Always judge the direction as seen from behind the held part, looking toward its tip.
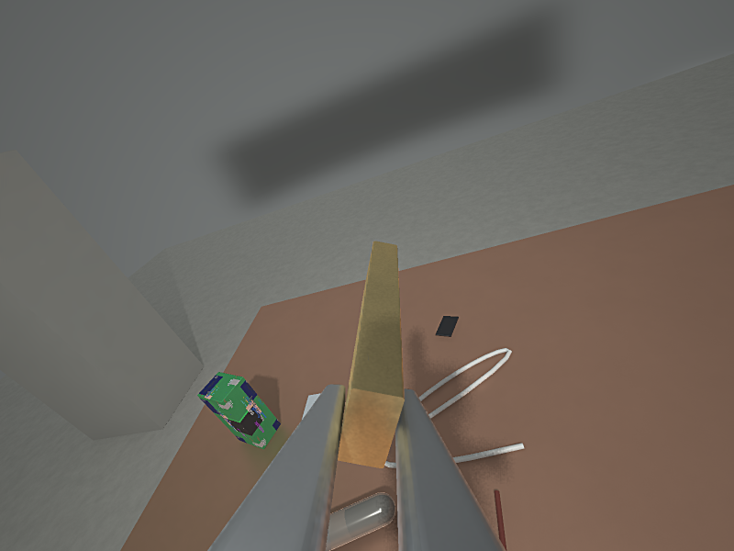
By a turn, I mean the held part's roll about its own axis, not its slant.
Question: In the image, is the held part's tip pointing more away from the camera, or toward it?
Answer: away
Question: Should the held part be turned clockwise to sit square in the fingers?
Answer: no
